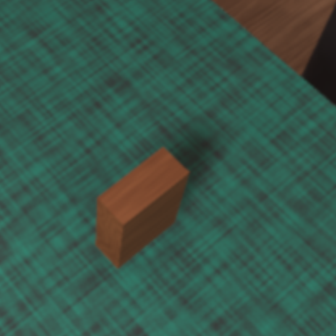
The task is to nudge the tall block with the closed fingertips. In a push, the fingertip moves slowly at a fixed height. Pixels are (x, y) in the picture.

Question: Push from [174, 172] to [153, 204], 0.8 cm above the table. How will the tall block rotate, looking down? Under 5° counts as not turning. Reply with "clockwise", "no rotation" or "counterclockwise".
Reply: no rotation
